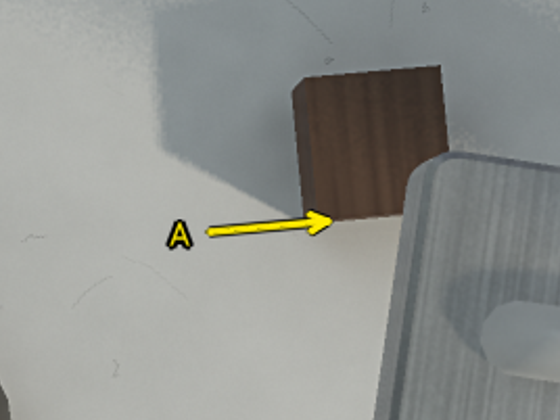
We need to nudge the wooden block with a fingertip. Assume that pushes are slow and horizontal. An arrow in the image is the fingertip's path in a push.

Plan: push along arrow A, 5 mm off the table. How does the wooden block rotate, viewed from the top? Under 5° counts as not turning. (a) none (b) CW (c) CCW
c
